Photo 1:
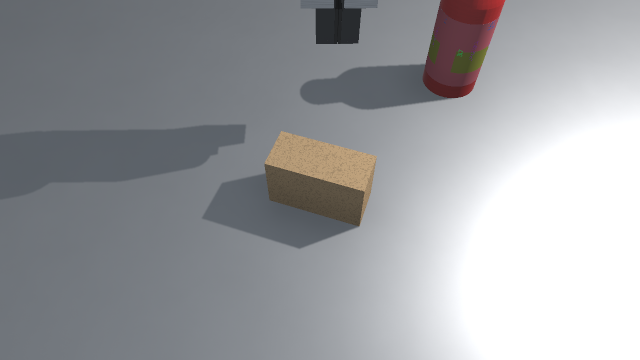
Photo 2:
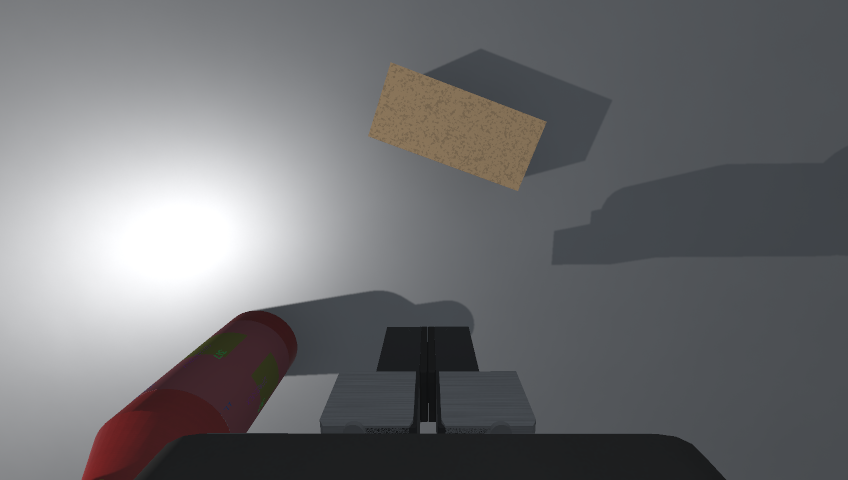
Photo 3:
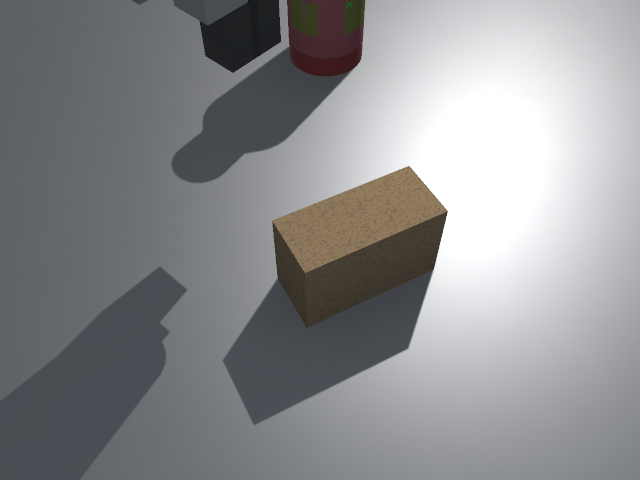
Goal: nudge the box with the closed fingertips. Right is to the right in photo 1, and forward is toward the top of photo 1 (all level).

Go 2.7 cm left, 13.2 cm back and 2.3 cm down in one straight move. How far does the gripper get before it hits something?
All the way
